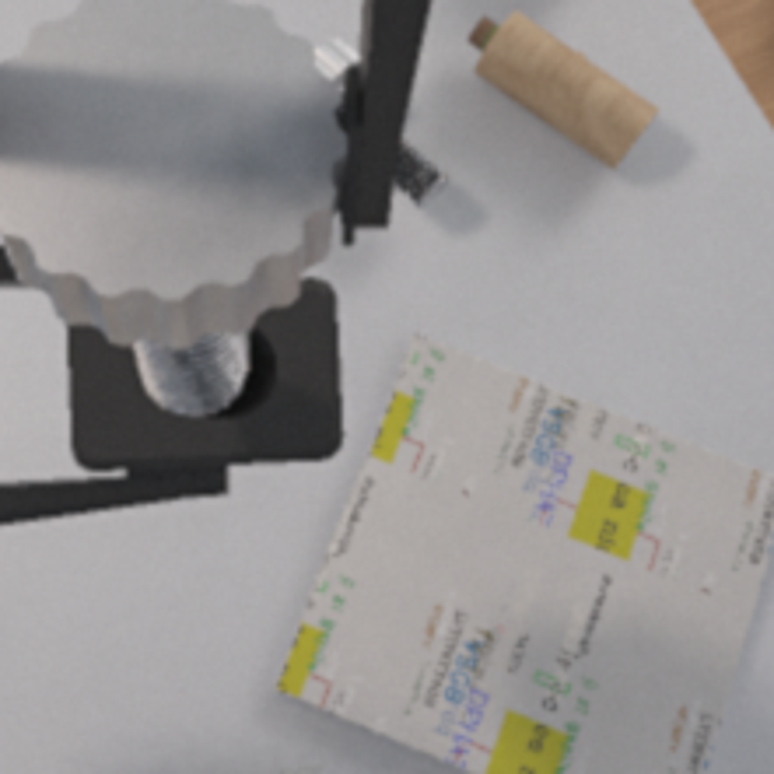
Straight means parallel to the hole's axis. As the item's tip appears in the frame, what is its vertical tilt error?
Tip tilted down
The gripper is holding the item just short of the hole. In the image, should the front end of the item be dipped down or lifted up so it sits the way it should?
up
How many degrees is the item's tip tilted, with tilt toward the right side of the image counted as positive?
3°
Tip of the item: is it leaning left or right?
Right.
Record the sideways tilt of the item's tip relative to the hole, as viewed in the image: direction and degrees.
Right, 3°
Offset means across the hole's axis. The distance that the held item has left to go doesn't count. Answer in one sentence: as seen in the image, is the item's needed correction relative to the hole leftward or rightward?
Its needed correction is rightward.
